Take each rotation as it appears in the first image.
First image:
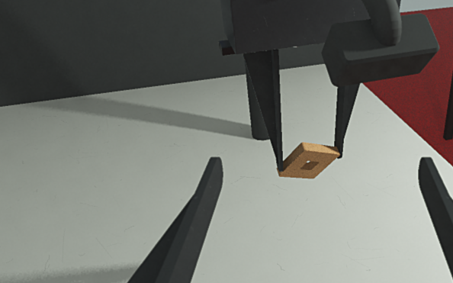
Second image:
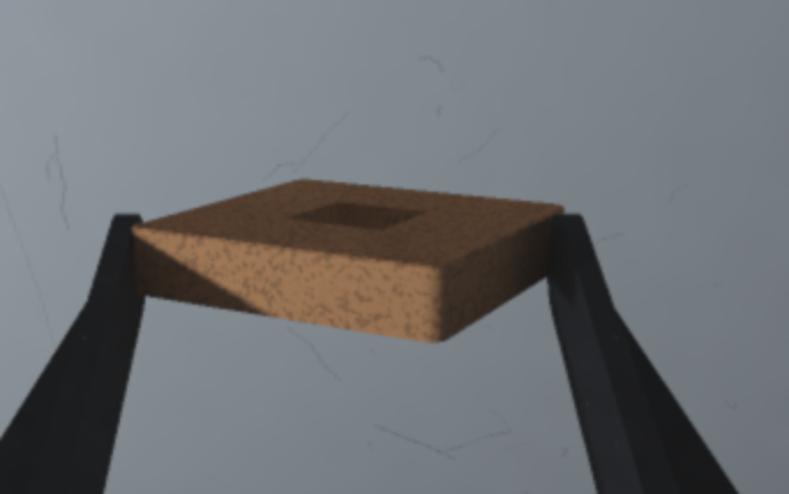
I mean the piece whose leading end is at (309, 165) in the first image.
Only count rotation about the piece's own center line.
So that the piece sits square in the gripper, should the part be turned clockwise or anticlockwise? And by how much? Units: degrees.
29.0 degrees anticlockwise

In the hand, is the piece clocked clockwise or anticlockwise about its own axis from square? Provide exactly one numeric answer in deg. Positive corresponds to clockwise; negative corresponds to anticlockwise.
29.0

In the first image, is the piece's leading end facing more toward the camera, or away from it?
toward
